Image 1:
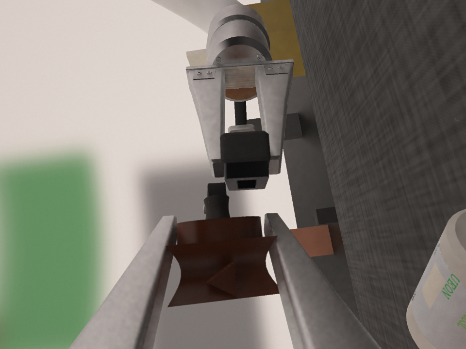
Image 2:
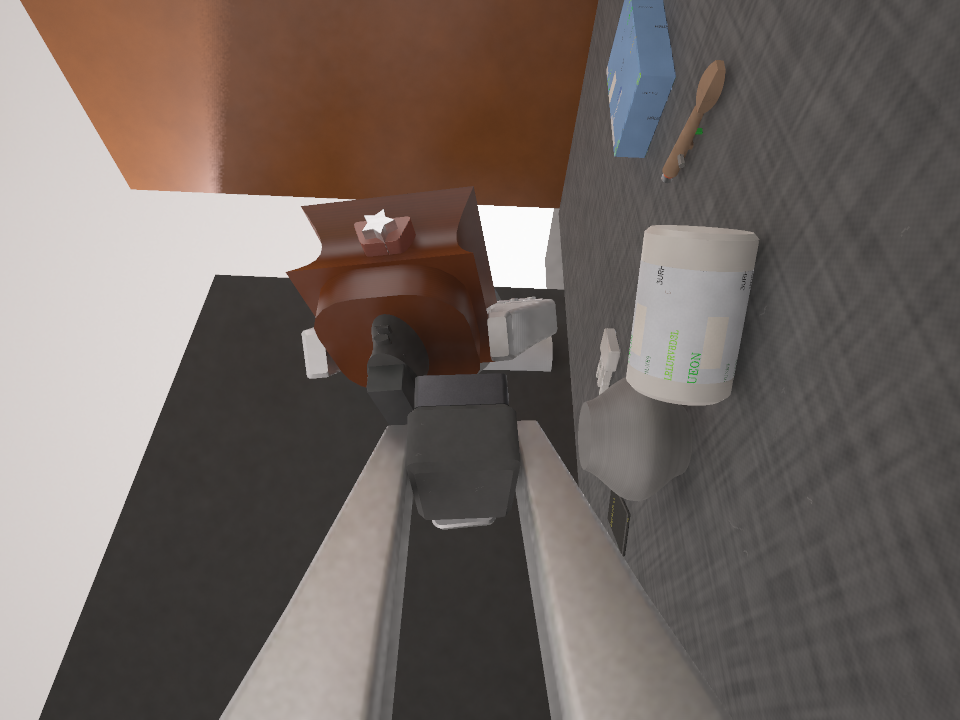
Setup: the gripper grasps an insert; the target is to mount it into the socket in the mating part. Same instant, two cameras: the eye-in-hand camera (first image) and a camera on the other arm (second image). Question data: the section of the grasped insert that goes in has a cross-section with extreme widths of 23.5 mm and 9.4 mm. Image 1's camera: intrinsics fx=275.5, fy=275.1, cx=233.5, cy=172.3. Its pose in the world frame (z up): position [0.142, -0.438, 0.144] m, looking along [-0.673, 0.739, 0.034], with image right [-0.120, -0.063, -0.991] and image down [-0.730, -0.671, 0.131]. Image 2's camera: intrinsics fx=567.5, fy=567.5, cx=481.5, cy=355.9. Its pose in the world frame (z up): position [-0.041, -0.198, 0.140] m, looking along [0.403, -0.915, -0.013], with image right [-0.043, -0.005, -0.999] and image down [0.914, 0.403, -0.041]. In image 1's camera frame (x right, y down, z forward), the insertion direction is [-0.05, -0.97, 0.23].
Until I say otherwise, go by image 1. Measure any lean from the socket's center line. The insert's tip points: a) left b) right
a
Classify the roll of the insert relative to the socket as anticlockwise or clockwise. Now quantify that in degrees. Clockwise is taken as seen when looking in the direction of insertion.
9° clockwise
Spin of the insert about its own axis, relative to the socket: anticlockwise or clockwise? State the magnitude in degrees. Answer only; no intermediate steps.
9° clockwise
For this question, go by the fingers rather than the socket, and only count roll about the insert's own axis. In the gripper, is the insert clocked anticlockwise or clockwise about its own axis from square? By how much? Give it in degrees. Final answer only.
4° clockwise
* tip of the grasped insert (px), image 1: (215, 186)
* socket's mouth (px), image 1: (246, 184)
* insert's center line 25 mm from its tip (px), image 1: (218, 233)
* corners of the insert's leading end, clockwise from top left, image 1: (207, 183), (225, 182), (221, 190), (206, 191)
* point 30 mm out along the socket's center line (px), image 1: (250, 240)
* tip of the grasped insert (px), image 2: (396, 410)
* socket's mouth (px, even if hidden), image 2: (461, 408)
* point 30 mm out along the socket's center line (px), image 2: (459, 317)
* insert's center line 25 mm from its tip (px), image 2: (403, 333)
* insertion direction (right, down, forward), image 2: [0.05, 0.85, -0.53]
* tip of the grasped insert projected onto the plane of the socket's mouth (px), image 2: (396, 412)
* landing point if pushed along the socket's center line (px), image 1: (215, 185)
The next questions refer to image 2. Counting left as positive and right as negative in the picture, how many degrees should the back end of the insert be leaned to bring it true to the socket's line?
2°
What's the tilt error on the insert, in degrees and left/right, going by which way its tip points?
2° left
